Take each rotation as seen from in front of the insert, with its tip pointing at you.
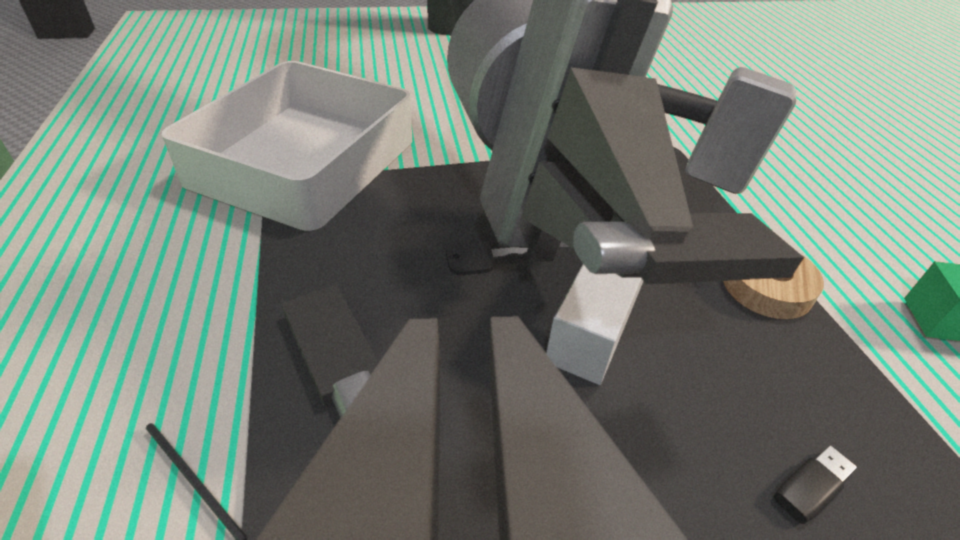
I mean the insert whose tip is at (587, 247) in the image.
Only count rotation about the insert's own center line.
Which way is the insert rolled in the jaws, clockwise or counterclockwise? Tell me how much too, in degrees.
counterclockwise, 5°
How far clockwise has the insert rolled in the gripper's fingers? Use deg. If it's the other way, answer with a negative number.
-5
